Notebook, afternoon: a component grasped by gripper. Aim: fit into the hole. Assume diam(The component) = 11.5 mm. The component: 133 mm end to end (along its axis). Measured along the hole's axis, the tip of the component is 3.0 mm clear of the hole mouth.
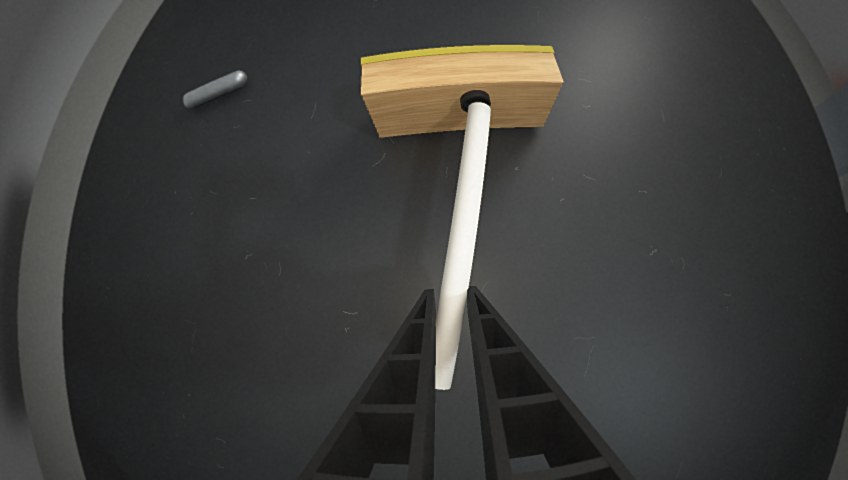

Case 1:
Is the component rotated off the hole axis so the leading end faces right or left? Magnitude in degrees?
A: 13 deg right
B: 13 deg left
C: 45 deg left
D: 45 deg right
A
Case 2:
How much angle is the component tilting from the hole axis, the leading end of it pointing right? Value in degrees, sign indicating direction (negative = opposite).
13
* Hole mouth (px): (475, 104)
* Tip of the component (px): (479, 109)
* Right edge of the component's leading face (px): (490, 109)
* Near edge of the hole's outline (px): (474, 97)
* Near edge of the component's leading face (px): (478, 102)
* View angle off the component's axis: 54 deg
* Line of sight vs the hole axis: 55 deg
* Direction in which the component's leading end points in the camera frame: [0.17, -0.97, 0.18]
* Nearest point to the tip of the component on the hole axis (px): (476, 109)
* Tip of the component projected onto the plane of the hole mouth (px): (478, 104)
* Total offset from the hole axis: 2 mm
